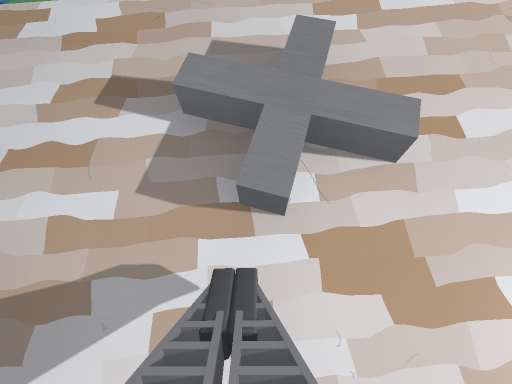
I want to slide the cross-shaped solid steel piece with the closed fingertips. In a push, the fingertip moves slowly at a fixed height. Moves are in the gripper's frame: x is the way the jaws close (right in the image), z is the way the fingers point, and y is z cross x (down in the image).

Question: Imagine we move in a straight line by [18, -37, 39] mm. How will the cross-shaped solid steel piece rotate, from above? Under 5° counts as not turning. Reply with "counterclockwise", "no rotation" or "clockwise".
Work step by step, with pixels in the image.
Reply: The push goes from [236, 280] to [276, 158].
In the image, it goes mostly up.
The center of mass is at [291, 107]. Projected to the push's height, it's at [291, 102].
The push's line passes through the center of mass.
Pushing up, through the center of mass, slides it with almost no turn.
Answer: no rotation

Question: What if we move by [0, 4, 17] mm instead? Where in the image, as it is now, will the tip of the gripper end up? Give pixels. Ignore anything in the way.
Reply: [239, 260]

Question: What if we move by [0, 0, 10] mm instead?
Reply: [237, 264]
